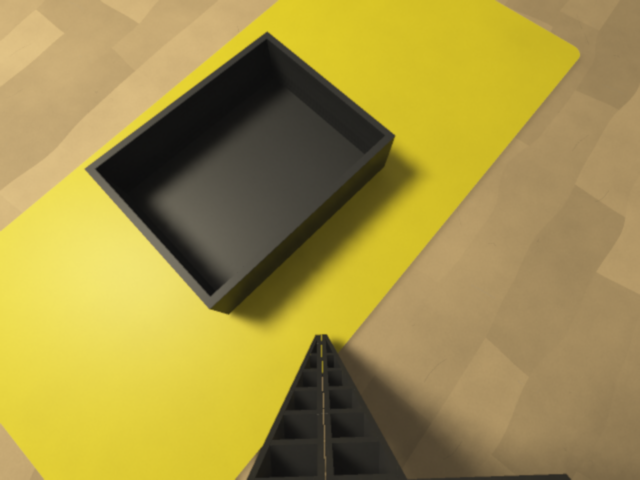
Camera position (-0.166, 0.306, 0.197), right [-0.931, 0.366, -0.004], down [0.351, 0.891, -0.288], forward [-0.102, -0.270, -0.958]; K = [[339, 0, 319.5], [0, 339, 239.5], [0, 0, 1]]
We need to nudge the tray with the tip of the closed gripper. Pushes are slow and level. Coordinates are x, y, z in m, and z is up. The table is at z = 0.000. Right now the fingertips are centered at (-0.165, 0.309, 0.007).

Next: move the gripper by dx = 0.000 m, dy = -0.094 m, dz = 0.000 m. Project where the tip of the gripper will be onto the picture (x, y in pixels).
(265, 196)

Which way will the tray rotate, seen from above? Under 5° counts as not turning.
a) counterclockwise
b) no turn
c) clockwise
b
